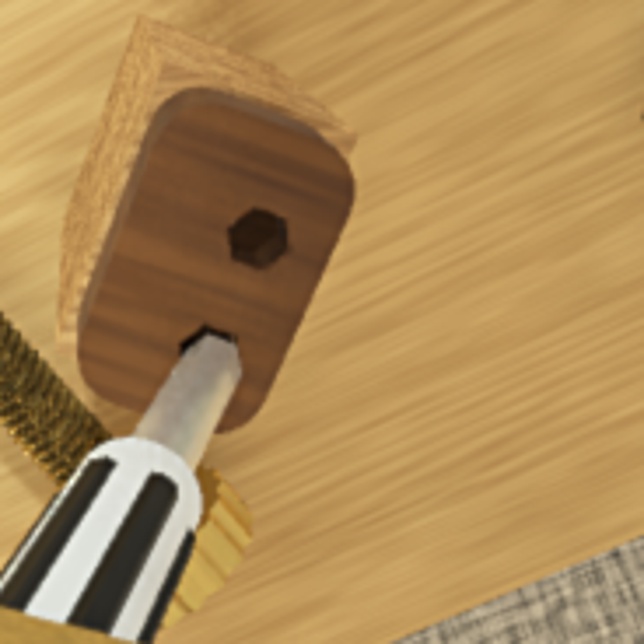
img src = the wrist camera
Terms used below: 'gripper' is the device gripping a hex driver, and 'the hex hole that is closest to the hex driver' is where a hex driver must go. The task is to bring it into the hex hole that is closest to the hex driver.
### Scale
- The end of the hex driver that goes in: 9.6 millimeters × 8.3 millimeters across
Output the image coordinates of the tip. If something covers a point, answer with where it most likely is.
x=214, y=361
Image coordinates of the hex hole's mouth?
x=209, y=356
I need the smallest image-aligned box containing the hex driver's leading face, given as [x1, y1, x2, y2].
[191, 338, 238, 384]
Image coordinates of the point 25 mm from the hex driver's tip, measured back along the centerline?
x=179, y=423
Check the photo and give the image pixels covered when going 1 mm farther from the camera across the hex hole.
5.7
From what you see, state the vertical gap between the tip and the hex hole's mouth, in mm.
4
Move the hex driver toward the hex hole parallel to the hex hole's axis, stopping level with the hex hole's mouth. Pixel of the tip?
x=212, y=353
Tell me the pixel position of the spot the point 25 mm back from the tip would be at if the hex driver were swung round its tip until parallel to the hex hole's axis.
x=232, y=423
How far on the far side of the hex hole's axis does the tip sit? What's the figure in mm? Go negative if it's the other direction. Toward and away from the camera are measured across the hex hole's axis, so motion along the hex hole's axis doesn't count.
0
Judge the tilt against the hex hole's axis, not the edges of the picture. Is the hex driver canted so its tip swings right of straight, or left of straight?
Right
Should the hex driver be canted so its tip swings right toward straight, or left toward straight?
Left
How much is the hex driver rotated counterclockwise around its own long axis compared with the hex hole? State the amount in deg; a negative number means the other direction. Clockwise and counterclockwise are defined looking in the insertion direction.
3
